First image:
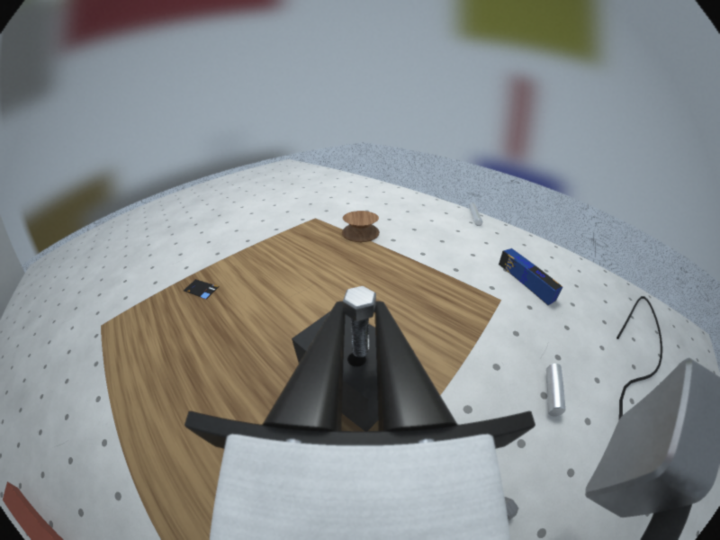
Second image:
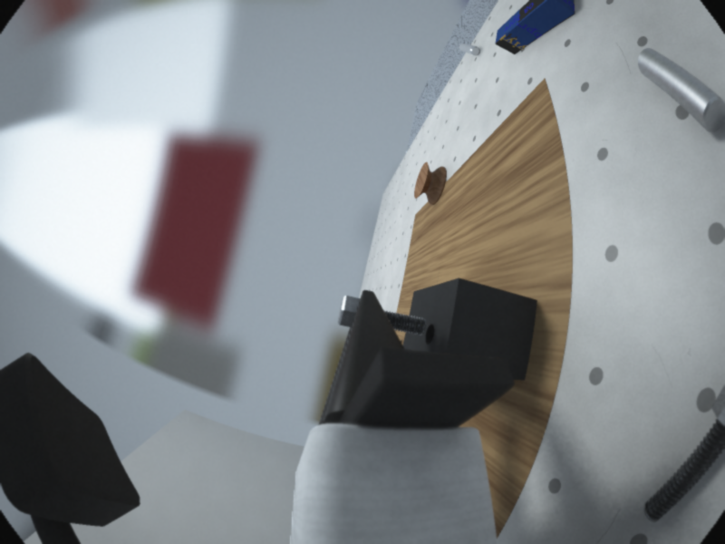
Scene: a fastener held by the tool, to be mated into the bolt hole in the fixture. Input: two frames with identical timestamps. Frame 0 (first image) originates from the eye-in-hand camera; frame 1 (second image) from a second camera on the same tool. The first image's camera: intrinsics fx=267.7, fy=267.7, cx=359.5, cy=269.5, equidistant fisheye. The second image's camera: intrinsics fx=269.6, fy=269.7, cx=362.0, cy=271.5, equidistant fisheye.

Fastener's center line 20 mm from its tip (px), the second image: [379, 318]
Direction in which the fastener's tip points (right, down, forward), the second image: [0.97, 0.23, 0.11]
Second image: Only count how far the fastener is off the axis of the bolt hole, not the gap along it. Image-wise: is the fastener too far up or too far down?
Too far up
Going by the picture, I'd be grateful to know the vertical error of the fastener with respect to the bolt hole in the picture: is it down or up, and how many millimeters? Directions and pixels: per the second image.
Up, 2.7 mm
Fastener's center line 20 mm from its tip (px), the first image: [360, 324]
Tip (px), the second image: [422, 326]
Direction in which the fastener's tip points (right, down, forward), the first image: [0.01, 0.81, 0.58]
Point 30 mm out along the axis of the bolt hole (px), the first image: [356, 318]
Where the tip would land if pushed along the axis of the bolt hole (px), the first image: [360, 356]
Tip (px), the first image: [360, 351]
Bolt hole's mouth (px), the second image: [429, 334]
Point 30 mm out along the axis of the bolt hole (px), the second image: [365, 320]
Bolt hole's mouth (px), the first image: [356, 359]
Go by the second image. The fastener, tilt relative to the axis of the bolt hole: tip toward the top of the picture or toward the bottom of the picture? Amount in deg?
0.8° up
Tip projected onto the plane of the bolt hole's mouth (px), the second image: [430, 328]
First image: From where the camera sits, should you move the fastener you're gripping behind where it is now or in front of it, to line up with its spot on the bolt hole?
In front
